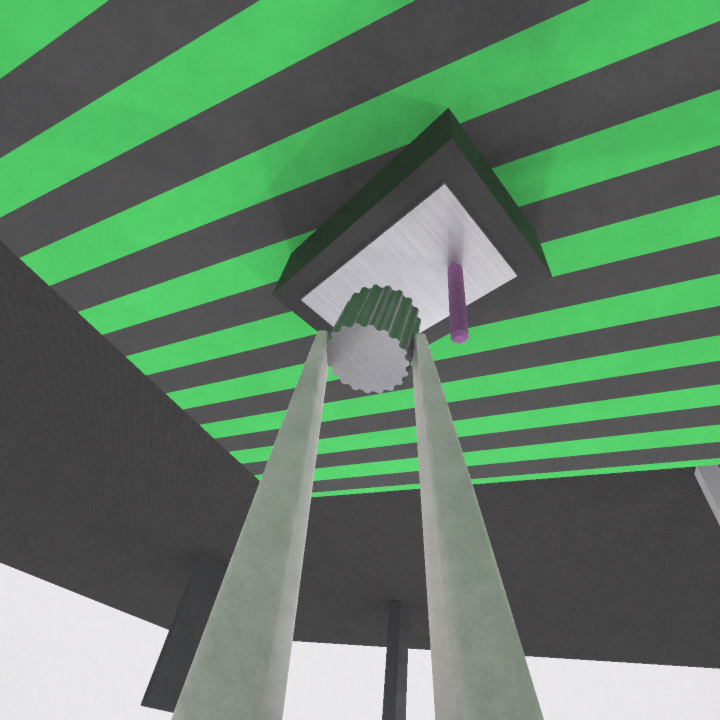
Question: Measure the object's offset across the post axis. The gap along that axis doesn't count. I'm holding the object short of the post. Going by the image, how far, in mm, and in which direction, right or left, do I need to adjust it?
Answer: 27.4 mm, right
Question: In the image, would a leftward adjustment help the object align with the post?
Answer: No
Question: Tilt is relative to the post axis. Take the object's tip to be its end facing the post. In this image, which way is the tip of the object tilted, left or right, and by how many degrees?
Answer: Right, 7 degrees
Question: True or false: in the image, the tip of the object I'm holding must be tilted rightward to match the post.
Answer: False
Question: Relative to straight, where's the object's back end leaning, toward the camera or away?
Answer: It's leaning toward the camera.
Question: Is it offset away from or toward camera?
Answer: Toward
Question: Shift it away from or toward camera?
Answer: Away
